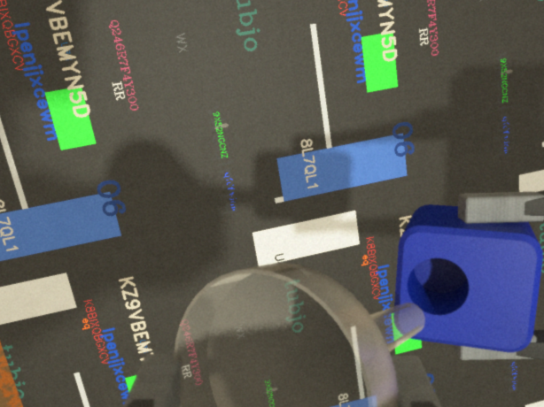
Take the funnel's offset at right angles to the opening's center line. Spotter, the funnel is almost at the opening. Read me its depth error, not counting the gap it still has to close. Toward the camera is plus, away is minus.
-7.2 mm

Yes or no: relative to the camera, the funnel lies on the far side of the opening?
Yes

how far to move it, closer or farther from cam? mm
closer, 7.2 mm

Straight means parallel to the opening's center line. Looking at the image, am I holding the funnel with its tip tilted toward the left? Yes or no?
No

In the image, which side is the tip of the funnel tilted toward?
Right

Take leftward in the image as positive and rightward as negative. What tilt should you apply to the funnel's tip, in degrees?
18.4°

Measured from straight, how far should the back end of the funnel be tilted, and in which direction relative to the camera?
2.8°, away from the camera

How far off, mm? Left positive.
5.8 mm

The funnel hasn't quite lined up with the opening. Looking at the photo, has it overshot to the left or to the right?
It has overshot to the left.

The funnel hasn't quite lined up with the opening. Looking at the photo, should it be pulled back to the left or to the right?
It should be pulled back to the right.
